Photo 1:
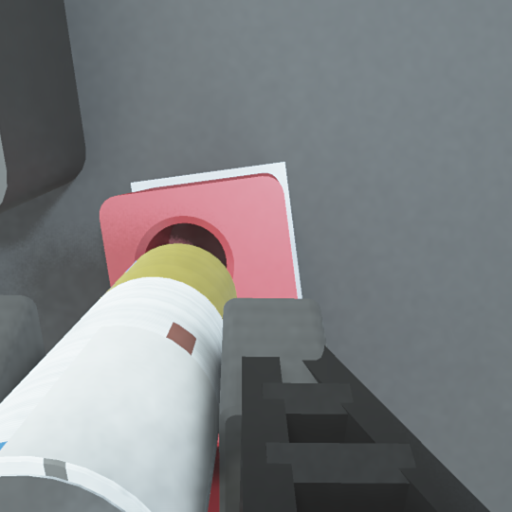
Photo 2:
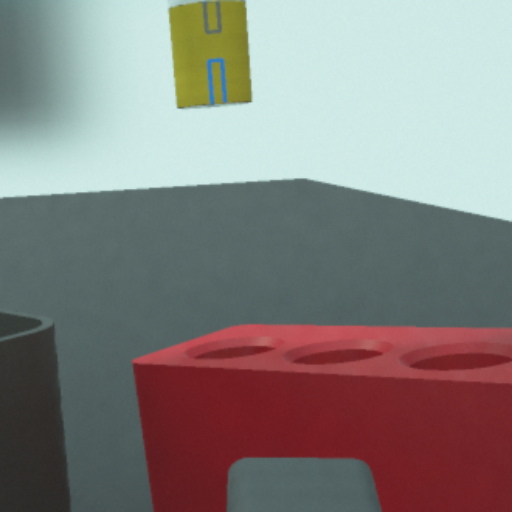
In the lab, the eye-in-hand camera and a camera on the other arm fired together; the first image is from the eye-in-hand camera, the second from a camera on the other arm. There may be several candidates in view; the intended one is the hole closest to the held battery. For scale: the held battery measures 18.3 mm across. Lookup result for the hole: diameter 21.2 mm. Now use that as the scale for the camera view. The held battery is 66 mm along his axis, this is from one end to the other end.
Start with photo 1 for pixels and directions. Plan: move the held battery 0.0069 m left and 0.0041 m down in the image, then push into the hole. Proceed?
No. Swing the held battery's rear end 3.0° up in the image, pivoting on its tip. Then make that move, and slide it straight in.
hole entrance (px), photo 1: (184, 265)
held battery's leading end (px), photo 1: (179, 300)
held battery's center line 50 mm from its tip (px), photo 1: (98, 468)
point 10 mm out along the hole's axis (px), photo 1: (178, 272)
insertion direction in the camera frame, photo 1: [0.04, -0.12, 0.99]
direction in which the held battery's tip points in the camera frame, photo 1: [0.03, -0.18, 0.98]
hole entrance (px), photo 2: (233, 347)
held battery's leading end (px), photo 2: (214, 106)
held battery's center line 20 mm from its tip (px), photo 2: (208, 18)
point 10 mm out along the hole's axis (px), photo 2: (229, 307)
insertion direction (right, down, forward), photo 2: [0.12, 0.97, 0.21]
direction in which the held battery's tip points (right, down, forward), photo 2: [0.08, 0.97, 0.25]
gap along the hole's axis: 0.0579 m
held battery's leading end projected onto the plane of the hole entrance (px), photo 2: (241, 340)
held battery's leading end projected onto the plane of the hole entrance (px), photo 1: (211, 249)
